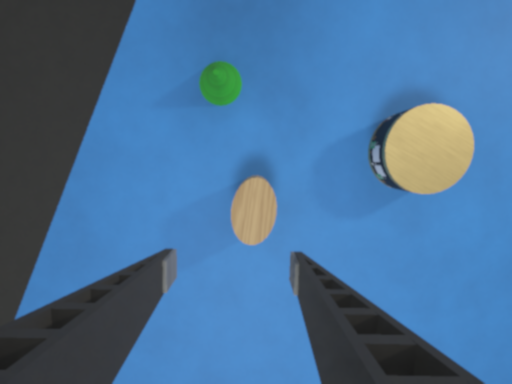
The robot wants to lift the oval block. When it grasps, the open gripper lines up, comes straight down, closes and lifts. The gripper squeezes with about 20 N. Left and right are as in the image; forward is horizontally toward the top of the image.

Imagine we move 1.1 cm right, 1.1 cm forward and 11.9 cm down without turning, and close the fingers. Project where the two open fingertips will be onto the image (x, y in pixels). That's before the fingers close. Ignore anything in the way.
(222, 206) and (283, 207)

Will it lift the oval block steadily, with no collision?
Yes.

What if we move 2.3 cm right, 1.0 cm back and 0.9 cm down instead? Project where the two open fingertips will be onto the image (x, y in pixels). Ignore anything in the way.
(218, 272) and (323, 274)

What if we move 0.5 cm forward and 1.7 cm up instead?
(166, 267) and (294, 270)

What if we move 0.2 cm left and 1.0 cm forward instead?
(173, 246) and (287, 249)
